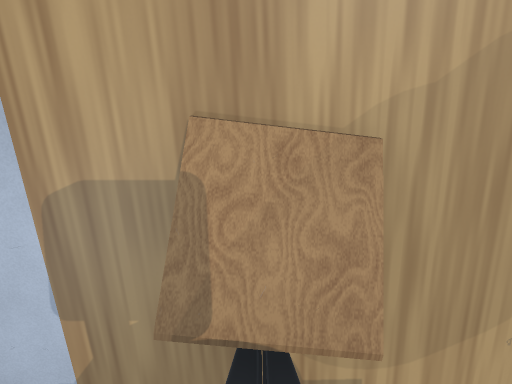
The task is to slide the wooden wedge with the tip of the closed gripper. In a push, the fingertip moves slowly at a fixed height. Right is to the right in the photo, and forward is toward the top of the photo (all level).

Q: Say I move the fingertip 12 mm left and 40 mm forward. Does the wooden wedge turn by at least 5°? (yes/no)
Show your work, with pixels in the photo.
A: The push goes from [261, 348] to [223, 239].
In the photo, it goes mostly up.
The center of mass is at [273, 243].
The push's line passes left of the center of mass.
Pushing up, left of the center of mass, turns it clockwise.
Answer: yes

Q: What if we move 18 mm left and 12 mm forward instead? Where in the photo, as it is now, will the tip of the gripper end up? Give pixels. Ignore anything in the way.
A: [205, 316]

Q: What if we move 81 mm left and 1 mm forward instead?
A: [18, 344]
